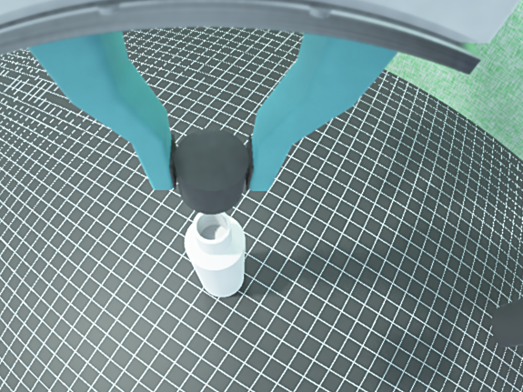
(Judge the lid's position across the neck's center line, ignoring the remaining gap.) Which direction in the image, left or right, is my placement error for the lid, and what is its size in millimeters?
Right, 3.0 mm

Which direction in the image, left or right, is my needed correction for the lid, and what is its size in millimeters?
Left, 3.0 mm

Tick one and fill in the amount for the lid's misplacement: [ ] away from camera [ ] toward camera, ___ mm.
Away from camera, 2.5 mm

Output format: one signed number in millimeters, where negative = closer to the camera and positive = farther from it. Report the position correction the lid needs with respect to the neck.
-2.5

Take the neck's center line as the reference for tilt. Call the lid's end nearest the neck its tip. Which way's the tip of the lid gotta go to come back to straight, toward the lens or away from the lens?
Toward

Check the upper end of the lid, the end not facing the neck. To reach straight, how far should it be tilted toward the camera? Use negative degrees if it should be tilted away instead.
-3.8°

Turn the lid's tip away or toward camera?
toward

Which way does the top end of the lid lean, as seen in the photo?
Right

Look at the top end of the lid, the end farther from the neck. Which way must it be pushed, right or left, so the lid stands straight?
Left
